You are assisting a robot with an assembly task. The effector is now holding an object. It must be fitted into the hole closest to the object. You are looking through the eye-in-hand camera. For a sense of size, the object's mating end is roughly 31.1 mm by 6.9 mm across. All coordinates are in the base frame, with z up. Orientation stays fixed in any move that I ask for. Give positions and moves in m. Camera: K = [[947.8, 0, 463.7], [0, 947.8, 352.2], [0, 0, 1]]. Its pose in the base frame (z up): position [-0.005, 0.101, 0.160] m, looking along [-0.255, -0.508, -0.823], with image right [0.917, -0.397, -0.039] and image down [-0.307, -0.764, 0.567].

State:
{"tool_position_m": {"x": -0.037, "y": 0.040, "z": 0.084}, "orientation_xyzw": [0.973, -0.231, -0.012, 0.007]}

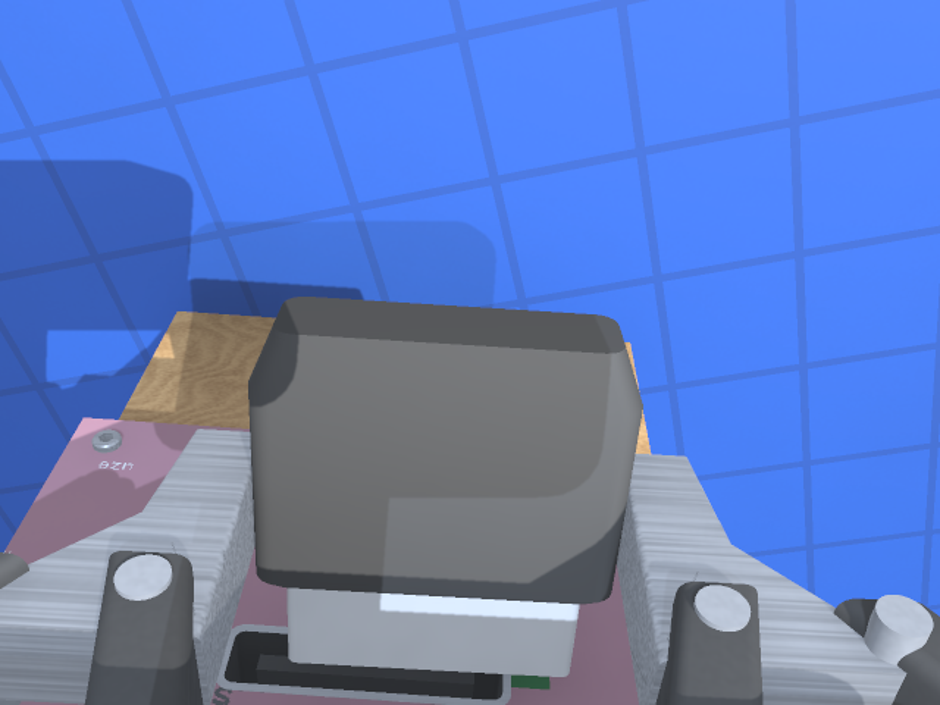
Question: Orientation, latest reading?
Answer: [0.973, -0.231, -0.012, 0.007]
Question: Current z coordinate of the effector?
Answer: 0.084 m
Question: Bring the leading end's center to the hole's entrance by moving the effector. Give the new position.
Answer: {"x": -0.045, "y": 0.040, "z": 0.084}
